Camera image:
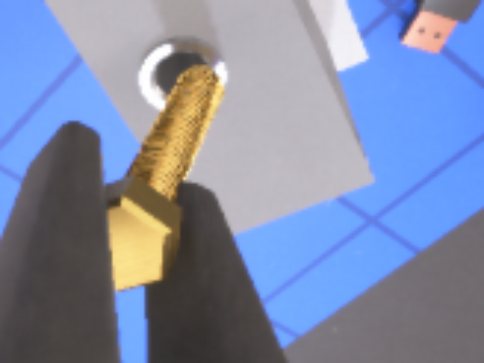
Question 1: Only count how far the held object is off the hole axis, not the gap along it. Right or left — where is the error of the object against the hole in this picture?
Right
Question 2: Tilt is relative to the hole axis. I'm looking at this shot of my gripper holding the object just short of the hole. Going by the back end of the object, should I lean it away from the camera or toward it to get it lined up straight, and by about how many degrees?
Away from the camera, 13°
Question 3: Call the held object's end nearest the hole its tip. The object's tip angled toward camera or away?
away
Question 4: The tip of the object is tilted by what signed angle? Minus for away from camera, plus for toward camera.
-13°
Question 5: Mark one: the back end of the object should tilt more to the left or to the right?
right
